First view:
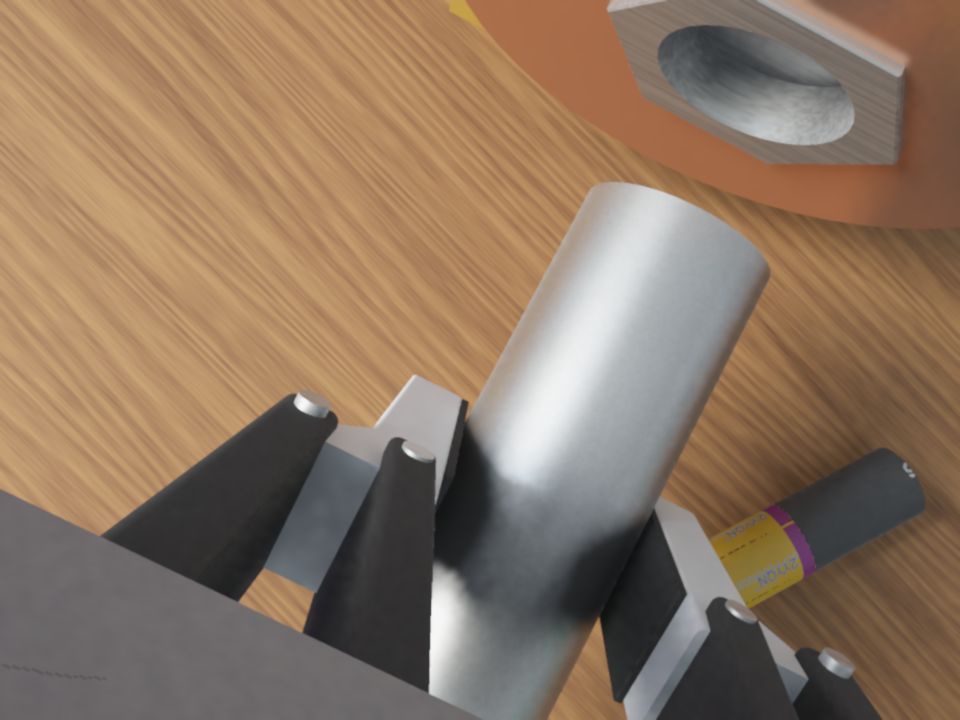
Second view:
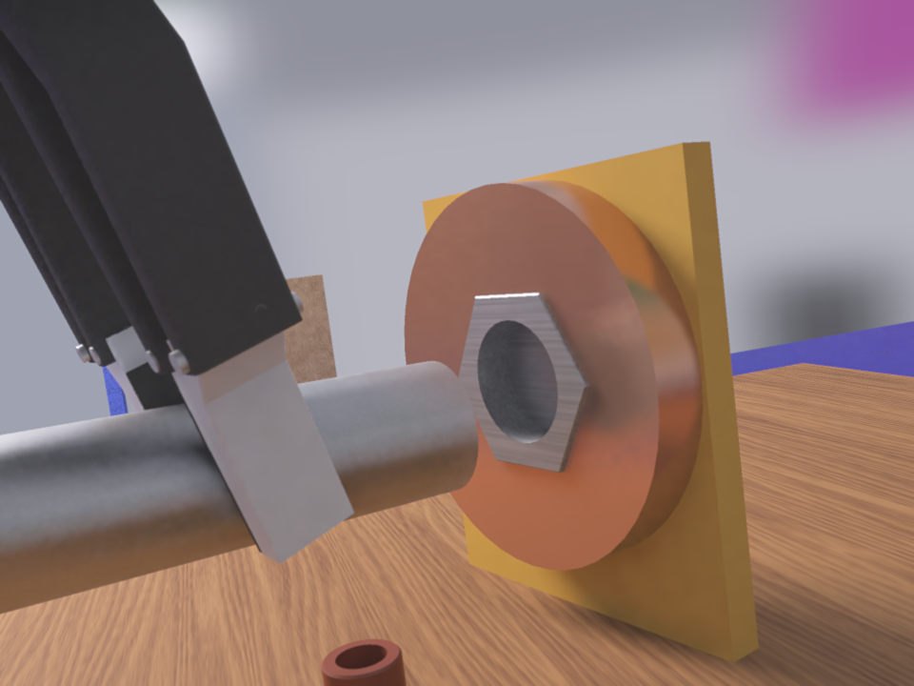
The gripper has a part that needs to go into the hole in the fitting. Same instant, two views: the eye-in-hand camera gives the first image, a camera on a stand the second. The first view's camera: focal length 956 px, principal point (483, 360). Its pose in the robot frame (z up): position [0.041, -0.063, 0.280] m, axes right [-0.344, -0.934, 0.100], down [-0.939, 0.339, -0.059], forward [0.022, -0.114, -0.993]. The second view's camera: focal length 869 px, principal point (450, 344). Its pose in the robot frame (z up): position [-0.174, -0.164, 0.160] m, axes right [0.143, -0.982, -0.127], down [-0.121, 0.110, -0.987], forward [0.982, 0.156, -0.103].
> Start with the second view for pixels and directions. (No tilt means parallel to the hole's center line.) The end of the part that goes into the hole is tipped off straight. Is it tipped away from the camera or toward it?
toward

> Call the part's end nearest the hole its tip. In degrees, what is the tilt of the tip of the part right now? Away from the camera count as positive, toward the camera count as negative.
-2°

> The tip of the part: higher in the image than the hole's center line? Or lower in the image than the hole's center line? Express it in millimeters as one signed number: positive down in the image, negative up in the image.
7

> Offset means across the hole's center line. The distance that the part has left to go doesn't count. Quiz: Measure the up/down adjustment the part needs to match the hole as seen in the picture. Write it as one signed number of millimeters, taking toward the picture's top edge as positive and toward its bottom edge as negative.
+7 mm
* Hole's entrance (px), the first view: (752, 89)
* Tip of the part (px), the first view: (676, 237)
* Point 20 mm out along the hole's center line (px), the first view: (704, 189)
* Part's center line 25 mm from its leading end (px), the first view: (613, 359)
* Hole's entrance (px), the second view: (515, 381)
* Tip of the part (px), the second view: (440, 425)
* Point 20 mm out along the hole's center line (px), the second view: (459, 395)
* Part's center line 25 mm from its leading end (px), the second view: (358, 444)
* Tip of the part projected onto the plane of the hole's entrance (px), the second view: (519, 405)
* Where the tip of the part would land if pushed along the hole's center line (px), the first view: (741, 103)

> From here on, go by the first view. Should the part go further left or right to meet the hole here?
right

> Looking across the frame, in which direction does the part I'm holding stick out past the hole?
To the left.
